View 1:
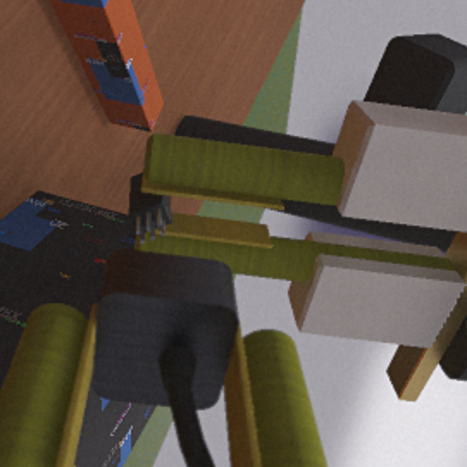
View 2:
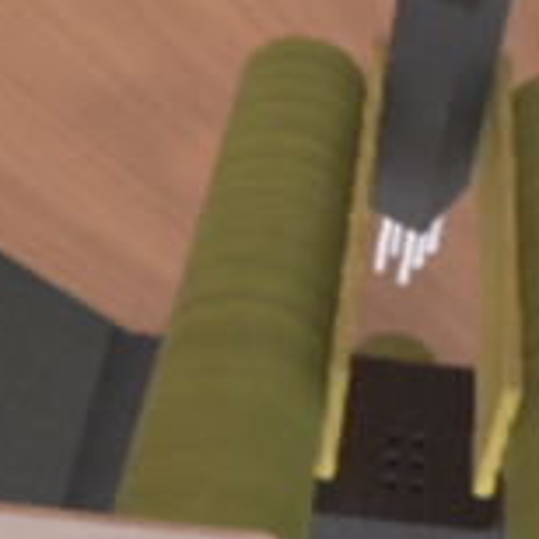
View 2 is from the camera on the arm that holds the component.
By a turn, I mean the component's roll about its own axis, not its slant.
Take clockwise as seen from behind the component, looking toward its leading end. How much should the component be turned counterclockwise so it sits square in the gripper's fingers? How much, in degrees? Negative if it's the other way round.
29
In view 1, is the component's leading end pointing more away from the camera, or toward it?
toward
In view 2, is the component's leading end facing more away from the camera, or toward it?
away
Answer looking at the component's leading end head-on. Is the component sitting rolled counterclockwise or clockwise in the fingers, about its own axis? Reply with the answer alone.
counterclockwise
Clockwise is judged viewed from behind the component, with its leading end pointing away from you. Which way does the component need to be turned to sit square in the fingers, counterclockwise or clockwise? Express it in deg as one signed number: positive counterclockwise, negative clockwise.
29
